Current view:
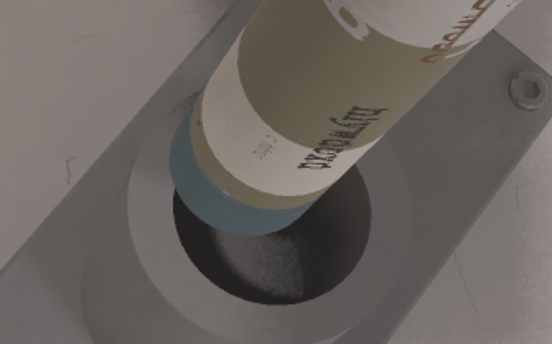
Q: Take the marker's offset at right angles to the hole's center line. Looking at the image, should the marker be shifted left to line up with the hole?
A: No
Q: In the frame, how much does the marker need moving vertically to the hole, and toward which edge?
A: 2 mm, toward the bottom edge
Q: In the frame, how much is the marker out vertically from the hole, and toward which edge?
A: 2 mm, toward the top edge
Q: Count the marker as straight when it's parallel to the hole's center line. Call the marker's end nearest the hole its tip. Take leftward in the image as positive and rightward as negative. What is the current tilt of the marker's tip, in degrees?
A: 2°
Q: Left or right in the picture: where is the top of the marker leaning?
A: Right
